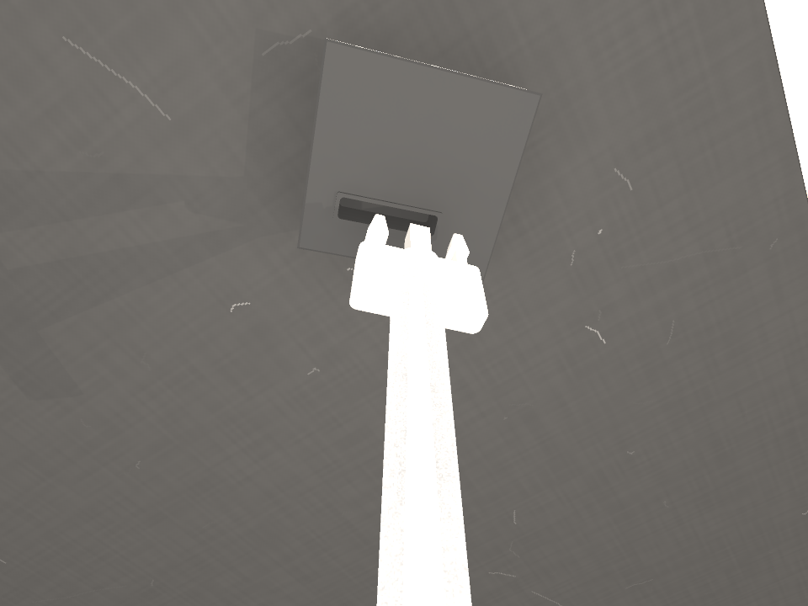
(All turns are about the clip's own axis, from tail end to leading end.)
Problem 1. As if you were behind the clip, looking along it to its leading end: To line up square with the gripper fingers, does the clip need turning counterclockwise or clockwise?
Counterclockwise

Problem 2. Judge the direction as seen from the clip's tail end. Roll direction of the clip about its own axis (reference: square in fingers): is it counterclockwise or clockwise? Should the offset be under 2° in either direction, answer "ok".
Clockwise

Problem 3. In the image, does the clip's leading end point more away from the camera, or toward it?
Away

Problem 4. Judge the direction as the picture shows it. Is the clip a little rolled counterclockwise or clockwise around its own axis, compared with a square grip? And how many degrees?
Clockwise, 17.7°

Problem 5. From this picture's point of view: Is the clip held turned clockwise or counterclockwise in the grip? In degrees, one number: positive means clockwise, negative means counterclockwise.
17.7
